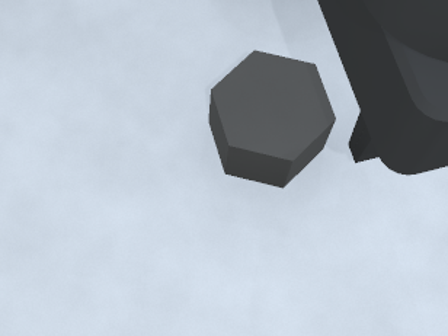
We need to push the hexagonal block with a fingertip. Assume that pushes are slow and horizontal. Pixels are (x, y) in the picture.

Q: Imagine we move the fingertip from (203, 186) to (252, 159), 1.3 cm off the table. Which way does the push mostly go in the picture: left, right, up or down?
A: right

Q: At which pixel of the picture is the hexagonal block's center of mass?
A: (269, 120)

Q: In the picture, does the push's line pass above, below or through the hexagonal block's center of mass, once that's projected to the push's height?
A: Below it

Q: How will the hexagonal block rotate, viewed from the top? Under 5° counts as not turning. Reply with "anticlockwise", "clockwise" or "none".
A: anticlockwise
